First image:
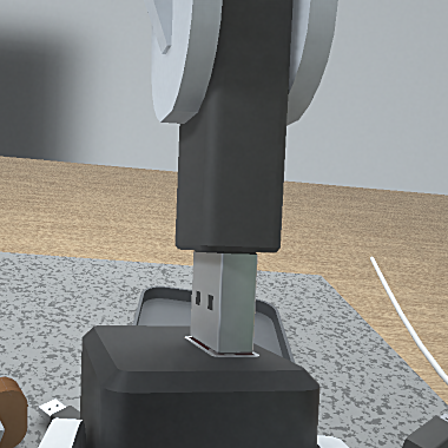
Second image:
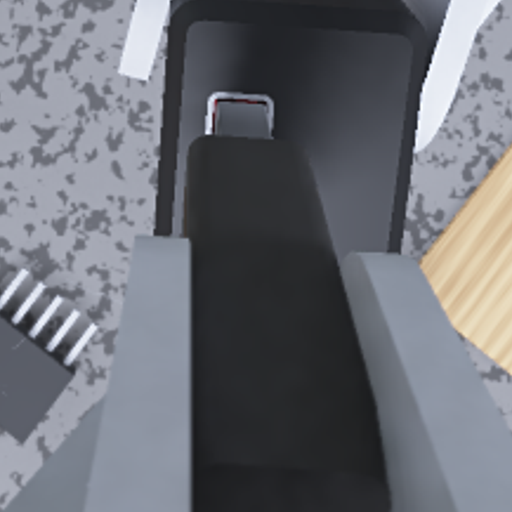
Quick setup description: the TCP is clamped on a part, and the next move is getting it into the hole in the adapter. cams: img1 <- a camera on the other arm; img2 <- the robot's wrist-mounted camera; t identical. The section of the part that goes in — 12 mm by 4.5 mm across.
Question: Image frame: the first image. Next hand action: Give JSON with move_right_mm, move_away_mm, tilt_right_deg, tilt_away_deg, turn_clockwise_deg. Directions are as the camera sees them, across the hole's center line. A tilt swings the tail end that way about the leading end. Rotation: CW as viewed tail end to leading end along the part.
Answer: {"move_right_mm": 0.0, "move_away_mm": 0.0, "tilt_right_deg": 0, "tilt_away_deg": 0, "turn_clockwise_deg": 0}
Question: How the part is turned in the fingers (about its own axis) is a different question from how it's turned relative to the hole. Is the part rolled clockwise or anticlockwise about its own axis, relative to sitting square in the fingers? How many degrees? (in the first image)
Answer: 0.0°
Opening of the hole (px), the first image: [219, 345]
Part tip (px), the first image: [219, 344]
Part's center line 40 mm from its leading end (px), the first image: [233, 24]
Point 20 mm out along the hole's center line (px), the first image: [226, 188]
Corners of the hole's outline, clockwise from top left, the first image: [187, 337], [221, 337], [256, 356], [216, 356]
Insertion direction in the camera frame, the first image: [-0.03, 1.00, 0.06]
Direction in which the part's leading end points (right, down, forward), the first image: [-0.03, 1.00, 0.06]
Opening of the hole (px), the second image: [235, 162]
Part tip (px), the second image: [236, 163]
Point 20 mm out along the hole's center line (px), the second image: [246, 269]
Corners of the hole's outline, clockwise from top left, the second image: [214, 96], [268, 100], [256, 227], [203, 223]
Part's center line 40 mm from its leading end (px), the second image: [263, 449]
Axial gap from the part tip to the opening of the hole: 0.2 mm
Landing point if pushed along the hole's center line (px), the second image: [236, 162]
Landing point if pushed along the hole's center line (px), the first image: [219, 345]
